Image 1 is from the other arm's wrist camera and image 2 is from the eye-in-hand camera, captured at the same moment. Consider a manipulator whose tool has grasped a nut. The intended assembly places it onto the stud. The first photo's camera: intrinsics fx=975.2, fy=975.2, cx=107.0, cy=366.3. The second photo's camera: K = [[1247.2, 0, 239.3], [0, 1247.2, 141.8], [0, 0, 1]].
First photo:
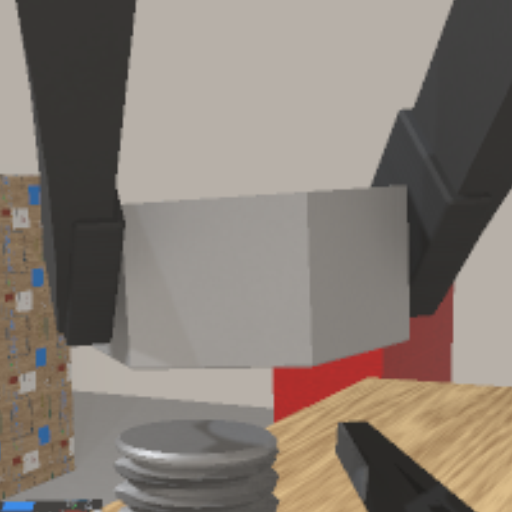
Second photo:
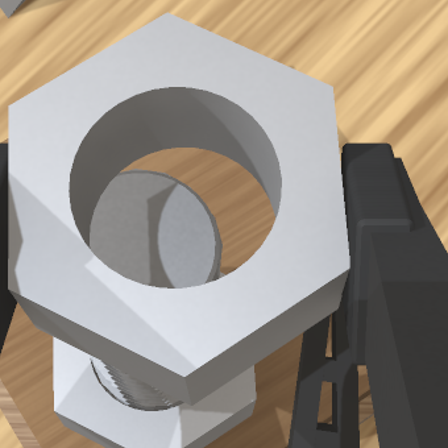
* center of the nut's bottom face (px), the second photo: [183, 235]
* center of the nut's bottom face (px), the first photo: [243, 344]
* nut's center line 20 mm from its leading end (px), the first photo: [237, 199]
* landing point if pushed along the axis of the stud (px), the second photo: [184, 262]
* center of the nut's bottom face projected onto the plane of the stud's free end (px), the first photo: [244, 435]

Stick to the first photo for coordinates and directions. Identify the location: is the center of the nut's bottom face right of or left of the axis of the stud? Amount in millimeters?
right, 6.9 mm
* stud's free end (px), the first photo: [195, 435]
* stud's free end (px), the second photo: [138, 245]
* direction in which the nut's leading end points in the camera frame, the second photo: [0.00, 0.36, 0.93]

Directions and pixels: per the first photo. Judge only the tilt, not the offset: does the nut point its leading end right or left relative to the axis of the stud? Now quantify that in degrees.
right, 2°

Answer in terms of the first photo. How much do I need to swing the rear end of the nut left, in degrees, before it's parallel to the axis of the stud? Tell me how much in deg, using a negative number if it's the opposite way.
-2
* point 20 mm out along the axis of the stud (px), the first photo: [193, 295]
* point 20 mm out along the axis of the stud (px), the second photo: [131, 201]
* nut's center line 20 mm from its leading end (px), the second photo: [175, 185]

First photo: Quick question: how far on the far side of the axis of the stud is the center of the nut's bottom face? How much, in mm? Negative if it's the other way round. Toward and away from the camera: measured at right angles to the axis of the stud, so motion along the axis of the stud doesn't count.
-0.4

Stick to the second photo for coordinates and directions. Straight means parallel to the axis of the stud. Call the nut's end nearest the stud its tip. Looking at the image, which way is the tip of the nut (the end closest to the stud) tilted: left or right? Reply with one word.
right

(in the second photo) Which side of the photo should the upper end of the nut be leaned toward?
The right.
